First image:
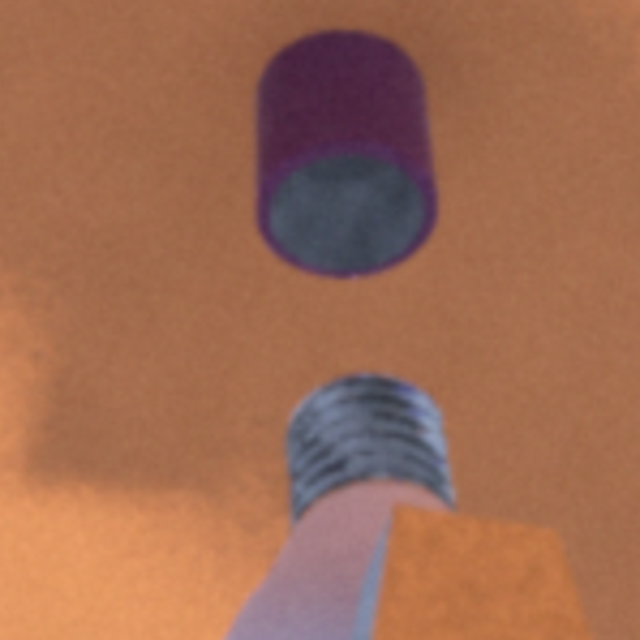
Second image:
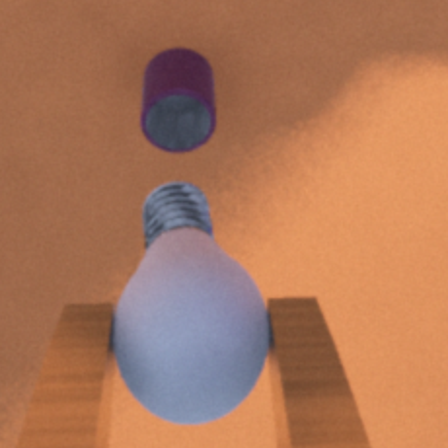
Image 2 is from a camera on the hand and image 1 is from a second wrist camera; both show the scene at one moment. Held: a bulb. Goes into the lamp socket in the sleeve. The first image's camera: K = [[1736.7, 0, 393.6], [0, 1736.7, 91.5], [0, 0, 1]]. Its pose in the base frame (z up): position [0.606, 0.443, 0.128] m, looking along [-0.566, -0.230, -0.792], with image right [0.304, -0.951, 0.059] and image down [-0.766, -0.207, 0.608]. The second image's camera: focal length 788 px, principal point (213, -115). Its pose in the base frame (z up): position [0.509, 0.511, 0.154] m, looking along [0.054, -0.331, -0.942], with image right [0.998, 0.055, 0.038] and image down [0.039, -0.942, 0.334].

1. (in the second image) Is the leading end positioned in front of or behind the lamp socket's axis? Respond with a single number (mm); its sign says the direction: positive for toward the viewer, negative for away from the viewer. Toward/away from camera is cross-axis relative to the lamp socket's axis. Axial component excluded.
-0.6

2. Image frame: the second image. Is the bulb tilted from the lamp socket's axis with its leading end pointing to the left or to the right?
left

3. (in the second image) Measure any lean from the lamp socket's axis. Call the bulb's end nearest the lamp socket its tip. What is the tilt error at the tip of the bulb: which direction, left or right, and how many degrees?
Left, 6°

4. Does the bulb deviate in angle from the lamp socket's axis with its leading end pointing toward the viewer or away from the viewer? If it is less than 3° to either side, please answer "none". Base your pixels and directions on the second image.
none

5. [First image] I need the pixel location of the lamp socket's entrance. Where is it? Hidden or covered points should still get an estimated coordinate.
(347, 214)

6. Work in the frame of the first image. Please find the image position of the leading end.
(364, 427)

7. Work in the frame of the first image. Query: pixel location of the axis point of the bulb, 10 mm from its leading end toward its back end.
(373, 525)

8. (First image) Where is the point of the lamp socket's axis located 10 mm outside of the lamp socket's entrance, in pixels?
(351, 296)

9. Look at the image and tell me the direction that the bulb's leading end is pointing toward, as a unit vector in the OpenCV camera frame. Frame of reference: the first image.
[-0.08, -0.53, 0.85]

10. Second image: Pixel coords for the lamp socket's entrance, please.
(178, 122)

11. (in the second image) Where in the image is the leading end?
(175, 205)

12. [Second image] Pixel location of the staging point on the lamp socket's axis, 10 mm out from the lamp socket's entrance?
(178, 154)

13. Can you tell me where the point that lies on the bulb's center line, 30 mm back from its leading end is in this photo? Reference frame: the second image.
(194, 354)

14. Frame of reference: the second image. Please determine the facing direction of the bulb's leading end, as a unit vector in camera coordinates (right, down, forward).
[-0.14, -0.33, 0.93]

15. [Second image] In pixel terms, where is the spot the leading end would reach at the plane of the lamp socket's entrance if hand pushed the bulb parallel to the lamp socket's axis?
(175, 124)

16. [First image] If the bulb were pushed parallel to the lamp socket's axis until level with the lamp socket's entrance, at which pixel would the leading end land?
(351, 219)

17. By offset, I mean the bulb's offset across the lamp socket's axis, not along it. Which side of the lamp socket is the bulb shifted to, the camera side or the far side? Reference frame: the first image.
The far side, 0.6 mm.
